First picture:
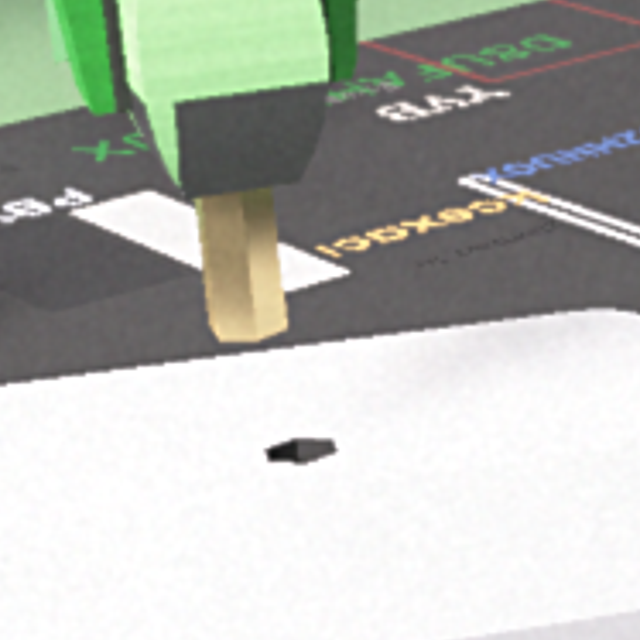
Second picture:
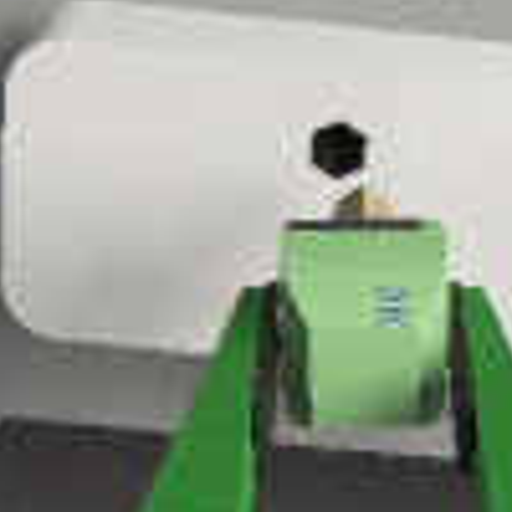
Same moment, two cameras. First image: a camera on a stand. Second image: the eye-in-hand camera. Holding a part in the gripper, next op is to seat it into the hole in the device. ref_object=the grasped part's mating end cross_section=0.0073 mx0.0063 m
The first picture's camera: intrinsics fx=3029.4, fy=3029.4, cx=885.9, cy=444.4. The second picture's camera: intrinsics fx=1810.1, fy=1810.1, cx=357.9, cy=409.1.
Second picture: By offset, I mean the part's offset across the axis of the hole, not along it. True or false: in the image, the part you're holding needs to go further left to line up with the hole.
True
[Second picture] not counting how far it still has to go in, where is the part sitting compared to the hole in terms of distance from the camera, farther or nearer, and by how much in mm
farther, 3.3 mm
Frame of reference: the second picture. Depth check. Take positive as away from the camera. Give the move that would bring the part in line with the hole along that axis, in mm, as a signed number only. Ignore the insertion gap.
-3.3
